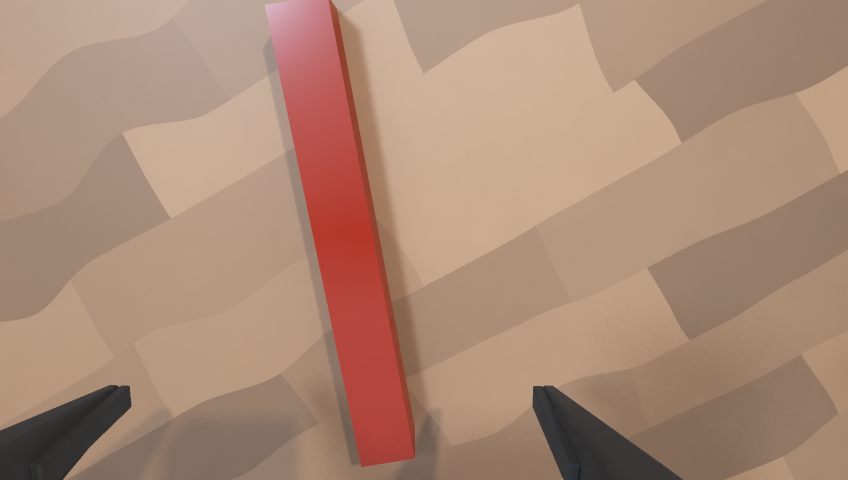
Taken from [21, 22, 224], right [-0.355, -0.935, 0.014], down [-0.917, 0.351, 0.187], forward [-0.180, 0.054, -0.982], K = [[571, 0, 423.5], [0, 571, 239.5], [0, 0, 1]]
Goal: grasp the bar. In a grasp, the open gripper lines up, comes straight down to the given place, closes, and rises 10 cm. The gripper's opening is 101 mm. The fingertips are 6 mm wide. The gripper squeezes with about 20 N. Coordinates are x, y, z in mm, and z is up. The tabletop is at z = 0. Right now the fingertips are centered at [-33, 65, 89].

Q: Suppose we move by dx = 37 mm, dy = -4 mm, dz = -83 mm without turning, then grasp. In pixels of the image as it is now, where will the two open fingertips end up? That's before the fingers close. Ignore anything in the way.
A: [204, 210] and [468, 211]

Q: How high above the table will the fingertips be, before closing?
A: 6 mm

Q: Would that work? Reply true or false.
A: true

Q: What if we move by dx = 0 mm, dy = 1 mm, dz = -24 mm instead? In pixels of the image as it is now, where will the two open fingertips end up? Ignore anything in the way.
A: [168, 359] and [512, 360]

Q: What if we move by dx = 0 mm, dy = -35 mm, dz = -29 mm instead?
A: [284, 312] and [622, 313]

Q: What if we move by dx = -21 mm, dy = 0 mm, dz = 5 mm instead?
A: [159, 476] and [562, 475]

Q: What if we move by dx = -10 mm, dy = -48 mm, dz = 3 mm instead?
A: [320, 372] and [729, 372]
